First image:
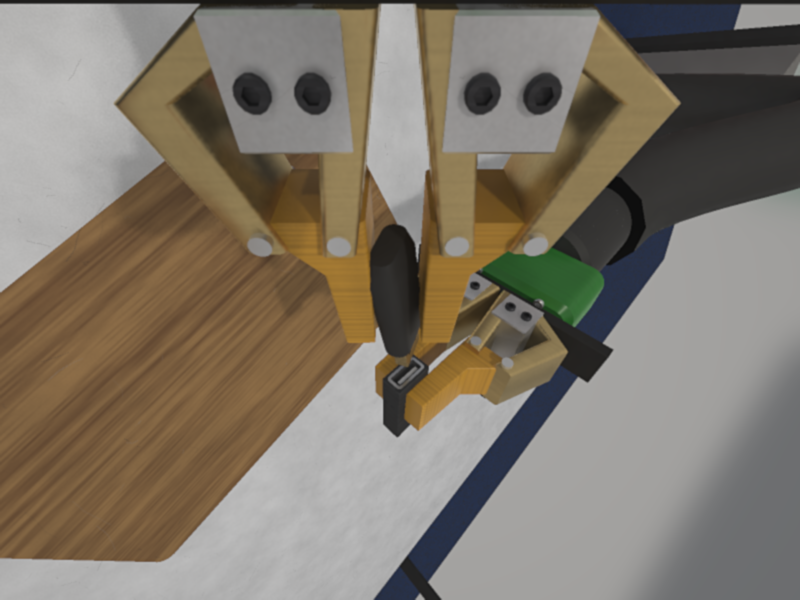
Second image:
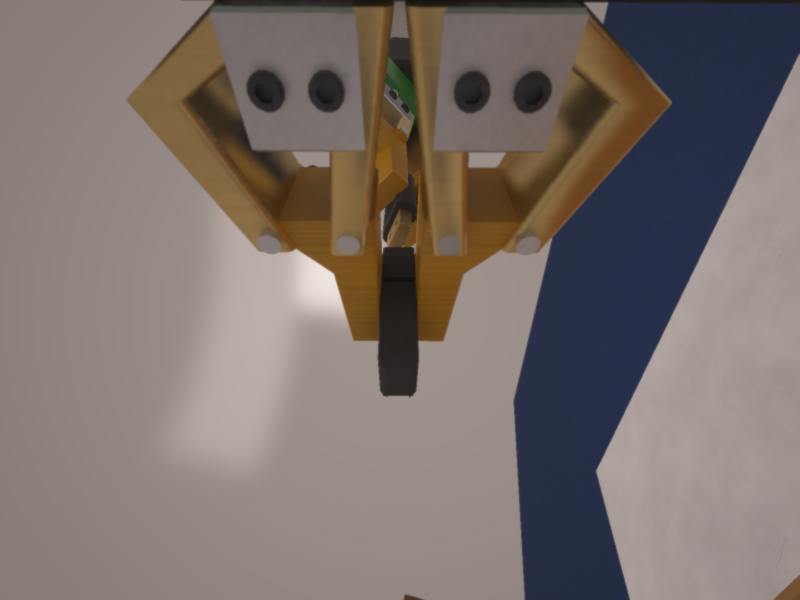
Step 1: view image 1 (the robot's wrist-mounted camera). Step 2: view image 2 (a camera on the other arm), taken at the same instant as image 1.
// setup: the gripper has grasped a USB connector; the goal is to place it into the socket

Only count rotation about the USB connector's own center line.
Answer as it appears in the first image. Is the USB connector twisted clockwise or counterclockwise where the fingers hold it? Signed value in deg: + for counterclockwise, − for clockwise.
-21

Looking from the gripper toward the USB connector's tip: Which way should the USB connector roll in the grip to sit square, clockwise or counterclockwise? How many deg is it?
counterclockwise, 21°
